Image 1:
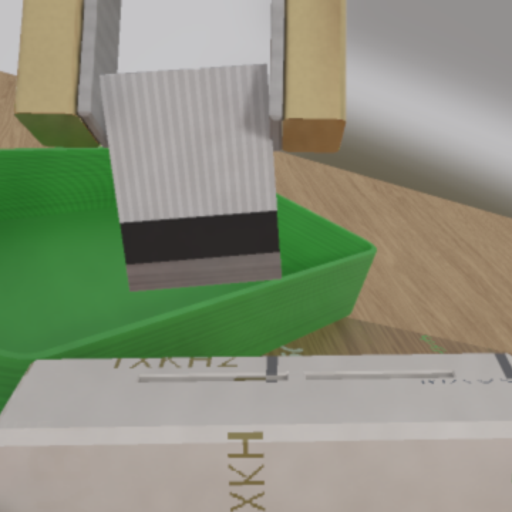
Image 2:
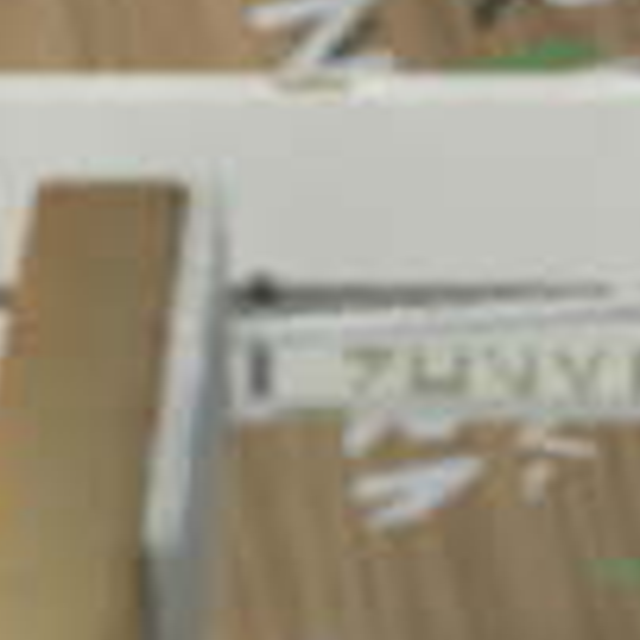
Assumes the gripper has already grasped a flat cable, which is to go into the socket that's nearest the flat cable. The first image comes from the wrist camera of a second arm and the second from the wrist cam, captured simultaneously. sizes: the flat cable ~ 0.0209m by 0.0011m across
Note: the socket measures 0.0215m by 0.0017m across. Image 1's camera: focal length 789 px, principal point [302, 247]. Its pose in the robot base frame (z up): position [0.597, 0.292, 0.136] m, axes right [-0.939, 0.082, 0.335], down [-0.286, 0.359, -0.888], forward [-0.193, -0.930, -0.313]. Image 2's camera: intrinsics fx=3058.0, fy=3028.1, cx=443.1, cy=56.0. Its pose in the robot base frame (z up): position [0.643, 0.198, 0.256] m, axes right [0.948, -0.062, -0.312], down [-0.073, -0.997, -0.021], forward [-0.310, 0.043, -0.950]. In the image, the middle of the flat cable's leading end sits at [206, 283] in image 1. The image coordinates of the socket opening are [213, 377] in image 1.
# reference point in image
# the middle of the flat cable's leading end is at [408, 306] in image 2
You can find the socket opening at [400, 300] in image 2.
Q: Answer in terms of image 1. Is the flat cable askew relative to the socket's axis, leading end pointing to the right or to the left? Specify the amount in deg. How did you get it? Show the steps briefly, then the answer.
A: Leading end at [206, 283]
20 mm back along its center line: [191, 142]
If it were straight, that would be at [198, 141]
The difference has a component of 7.6 px to the left
At about 7.81 px/mm, that's 7.6 / 7.81 = 1.0 mm
Its back end leans asin(1.0 / 20) = 3° that way, so its leading end points to the right
Answer: right, 3°
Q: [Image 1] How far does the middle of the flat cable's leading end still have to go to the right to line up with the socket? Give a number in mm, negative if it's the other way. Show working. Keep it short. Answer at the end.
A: Leading end at [206, 283], socket at [213, 377]
Gap along the axis ≈ 14.9 mm
Pushed straight in, it lands at [211, 377]
Its miss has a component of 1.6 px to the left
Scale that way ≈ 6.94 px/mm
Offset = 1.6 / 6.94 = 0.2 mm
Answer: +0.2
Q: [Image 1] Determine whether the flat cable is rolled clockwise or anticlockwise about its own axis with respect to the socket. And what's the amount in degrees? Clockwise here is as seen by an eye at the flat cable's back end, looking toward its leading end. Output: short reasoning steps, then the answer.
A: Across its leading end, its midline runs from [130, 290] to [281, 277]
Matched to the socket, that would run from [130, 288] to [281, 279]
So it's rolled about 4° anticlockwise
Answer: anticlockwise, 4°
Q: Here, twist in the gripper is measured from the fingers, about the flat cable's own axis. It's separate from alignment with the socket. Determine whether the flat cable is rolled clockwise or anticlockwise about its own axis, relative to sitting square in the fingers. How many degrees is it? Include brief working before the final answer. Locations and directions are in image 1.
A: Across its leading end, its midline runs from [130, 290] to [281, 277]
Square in the fingers, that would run from [130, 288] to [281, 279]
So it's rolled about 4° anticlockwise
Answer: anticlockwise, 4°
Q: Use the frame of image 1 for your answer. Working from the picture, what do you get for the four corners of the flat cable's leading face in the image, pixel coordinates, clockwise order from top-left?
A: [130, 288], [281, 276], [281, 279], [129, 291]
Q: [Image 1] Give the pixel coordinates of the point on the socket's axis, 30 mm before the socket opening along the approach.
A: [202, 178]
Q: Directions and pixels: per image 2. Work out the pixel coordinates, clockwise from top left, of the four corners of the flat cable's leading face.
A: [221, 309], [592, 283], [593, 302], [222, 328]
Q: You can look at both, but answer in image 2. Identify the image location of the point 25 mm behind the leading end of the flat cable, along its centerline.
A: [443, 323]
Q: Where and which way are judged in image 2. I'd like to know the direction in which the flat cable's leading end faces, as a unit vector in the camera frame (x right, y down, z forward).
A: [-0.08, 0.05, 1.00]
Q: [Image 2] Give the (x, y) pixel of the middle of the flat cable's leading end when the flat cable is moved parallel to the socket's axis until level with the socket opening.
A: [403, 297]
